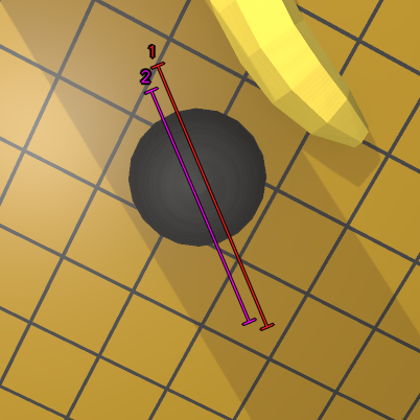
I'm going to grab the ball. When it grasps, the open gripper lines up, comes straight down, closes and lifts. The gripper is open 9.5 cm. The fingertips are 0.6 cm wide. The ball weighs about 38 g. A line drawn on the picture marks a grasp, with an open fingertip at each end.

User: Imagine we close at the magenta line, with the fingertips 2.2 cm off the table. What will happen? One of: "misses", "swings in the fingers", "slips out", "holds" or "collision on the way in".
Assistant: holds
